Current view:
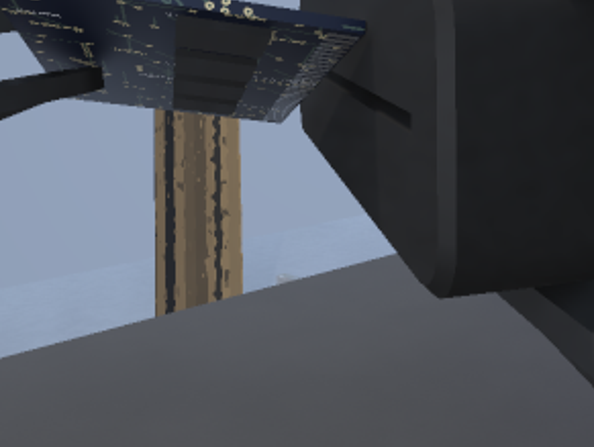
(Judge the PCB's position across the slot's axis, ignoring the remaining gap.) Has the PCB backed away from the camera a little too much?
Yes

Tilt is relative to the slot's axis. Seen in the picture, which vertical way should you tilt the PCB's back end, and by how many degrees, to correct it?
Down, 9.6°

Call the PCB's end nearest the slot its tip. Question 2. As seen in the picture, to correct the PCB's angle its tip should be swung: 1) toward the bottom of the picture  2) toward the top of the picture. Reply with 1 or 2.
2
